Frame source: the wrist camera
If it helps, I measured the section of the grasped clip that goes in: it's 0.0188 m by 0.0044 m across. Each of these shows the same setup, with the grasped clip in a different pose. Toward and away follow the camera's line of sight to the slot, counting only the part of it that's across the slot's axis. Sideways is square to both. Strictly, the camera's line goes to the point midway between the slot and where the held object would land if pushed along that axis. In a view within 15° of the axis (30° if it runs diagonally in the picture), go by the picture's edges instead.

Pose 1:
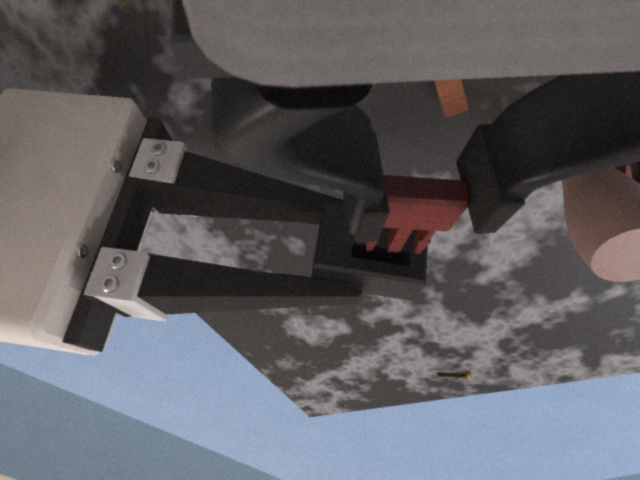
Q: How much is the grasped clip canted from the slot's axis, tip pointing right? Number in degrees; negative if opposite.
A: 0
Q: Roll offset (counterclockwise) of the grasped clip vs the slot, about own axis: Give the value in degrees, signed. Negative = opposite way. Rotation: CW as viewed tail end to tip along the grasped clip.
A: 5
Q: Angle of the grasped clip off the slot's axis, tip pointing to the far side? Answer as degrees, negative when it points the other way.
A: 0
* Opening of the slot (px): [381, 254]
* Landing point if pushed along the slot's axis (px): [388, 254]
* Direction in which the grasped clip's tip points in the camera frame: [-0.04, 0.39, 0.92]

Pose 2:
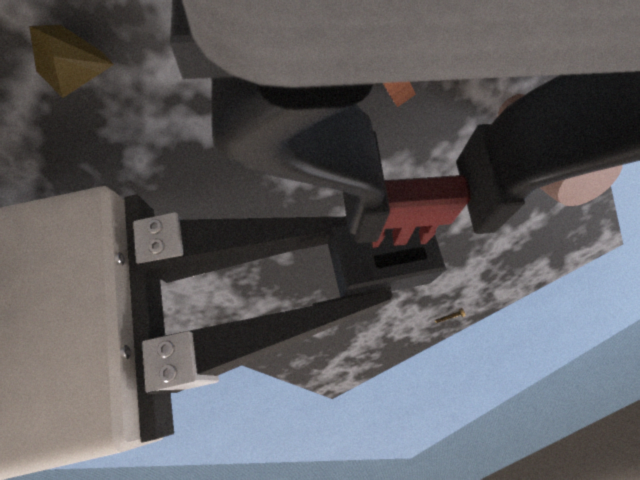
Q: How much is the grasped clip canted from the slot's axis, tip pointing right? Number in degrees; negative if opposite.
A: 4
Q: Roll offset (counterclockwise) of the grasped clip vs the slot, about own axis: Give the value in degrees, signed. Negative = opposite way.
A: -8
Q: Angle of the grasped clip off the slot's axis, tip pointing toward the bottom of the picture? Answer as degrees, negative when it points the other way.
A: -1
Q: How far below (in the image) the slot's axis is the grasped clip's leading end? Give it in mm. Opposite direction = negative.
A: 0.7
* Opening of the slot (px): [400, 257]
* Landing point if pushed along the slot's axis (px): [385, 258]
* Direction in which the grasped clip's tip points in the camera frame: [0.02, 0.32, 0.95]

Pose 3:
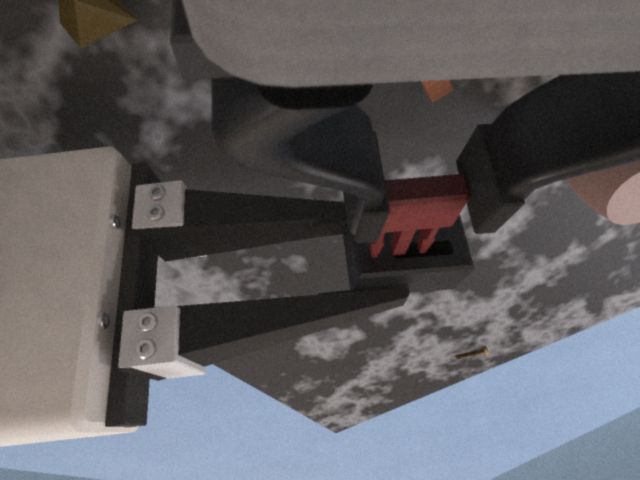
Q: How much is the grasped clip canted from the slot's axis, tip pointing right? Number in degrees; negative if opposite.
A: 2
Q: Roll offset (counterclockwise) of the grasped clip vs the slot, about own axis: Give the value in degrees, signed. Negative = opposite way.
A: 0
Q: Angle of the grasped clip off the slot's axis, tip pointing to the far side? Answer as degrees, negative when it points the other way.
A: 1
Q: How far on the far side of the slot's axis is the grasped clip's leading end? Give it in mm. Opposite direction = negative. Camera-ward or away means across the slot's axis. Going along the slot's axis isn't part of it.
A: -5.3
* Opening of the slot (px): [422, 249]
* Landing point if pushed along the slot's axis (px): [395, 251]
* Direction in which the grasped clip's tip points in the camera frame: [0.00, 0.42, 0.91]
